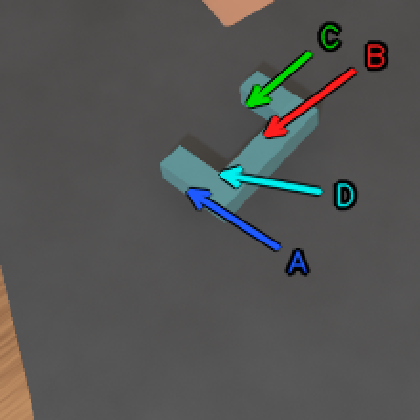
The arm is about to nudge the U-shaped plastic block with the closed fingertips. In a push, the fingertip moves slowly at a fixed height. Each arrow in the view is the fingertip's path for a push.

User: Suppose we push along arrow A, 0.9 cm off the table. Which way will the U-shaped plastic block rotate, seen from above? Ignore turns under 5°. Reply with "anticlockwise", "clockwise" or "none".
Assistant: clockwise

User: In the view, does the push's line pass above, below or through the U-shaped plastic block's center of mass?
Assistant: Below it

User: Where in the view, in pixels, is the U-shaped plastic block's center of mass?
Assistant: (248, 148)

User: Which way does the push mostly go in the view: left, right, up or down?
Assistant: left

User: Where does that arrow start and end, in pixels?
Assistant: From (276, 247) to (190, 192)
